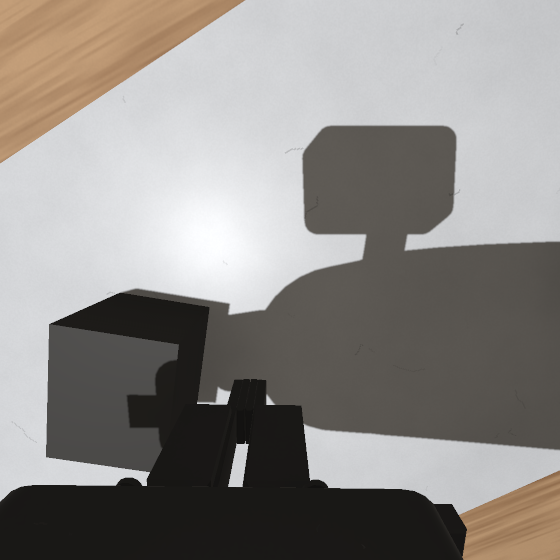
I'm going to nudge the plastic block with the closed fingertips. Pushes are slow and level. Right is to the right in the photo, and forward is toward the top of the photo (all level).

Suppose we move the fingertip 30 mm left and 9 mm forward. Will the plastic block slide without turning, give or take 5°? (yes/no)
no
